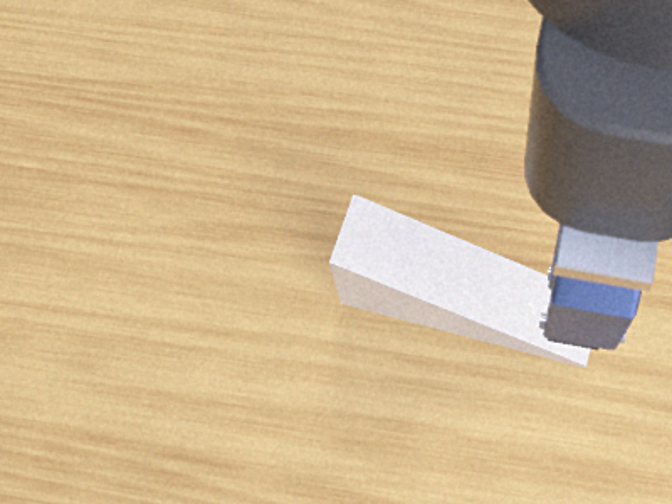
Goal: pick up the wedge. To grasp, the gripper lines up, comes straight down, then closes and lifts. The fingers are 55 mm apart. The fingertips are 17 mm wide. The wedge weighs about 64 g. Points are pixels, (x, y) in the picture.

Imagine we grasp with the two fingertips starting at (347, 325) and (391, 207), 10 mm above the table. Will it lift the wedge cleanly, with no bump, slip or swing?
Yes
